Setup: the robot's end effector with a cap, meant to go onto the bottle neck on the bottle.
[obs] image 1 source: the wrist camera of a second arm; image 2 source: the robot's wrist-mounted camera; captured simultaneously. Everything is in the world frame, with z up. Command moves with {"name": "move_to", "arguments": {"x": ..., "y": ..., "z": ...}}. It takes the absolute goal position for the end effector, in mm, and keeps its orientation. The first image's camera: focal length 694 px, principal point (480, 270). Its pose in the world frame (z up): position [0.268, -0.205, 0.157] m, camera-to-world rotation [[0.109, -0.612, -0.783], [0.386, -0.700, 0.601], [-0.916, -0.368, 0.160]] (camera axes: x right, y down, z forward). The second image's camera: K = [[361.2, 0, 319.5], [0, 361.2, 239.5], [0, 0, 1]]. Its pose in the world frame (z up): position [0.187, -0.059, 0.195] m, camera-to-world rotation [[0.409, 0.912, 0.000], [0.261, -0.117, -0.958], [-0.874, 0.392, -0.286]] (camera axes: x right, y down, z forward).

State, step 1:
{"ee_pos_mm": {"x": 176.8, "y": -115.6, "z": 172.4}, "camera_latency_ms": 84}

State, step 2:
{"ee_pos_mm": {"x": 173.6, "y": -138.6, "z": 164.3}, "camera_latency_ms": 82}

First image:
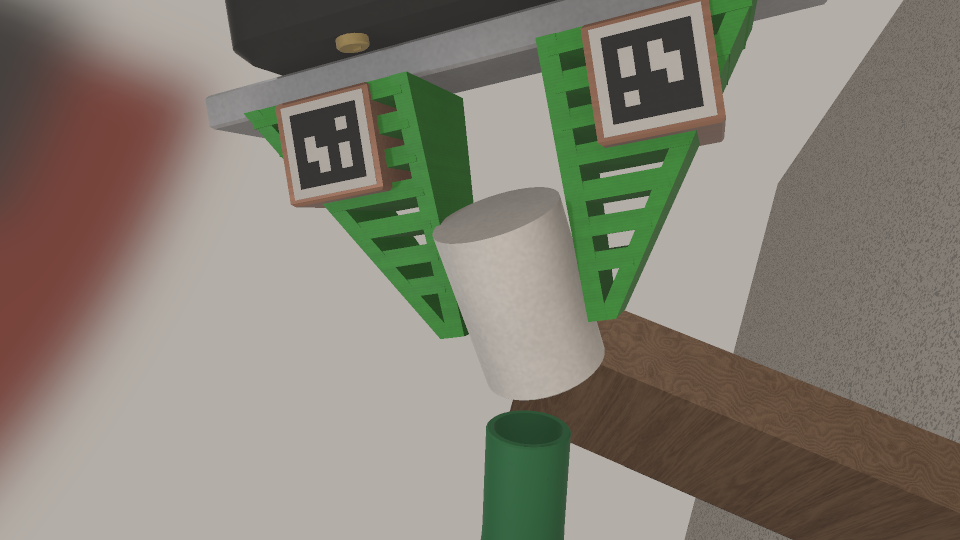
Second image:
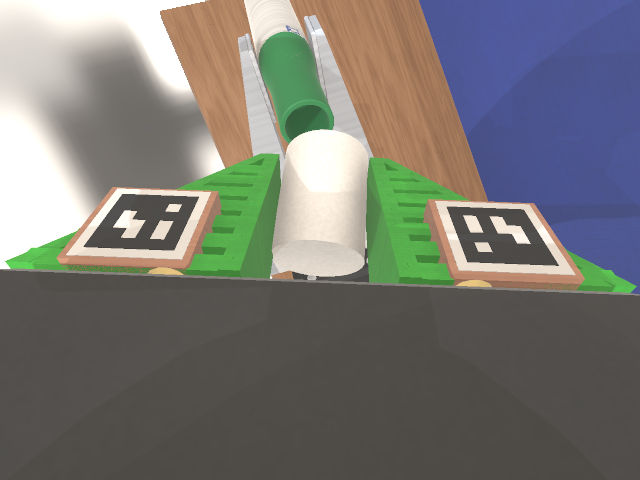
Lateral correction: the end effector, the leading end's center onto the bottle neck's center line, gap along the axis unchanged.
{"name": "move_to", "arguments": {"x": 172.2, "y": -137.9, "z": 166.7}}
